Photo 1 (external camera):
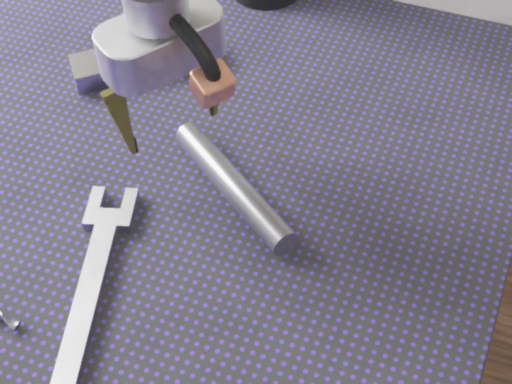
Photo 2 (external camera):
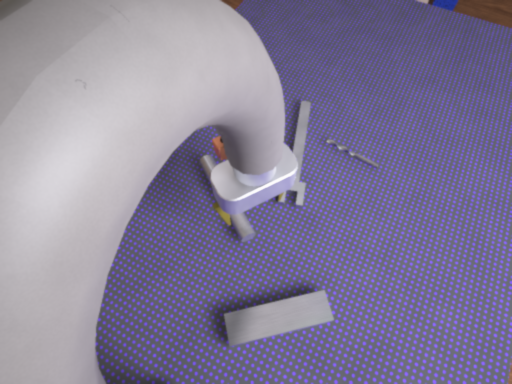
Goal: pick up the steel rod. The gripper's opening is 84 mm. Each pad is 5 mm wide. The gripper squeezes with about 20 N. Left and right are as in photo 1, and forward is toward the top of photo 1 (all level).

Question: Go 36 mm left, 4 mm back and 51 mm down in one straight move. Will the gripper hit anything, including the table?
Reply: Yes
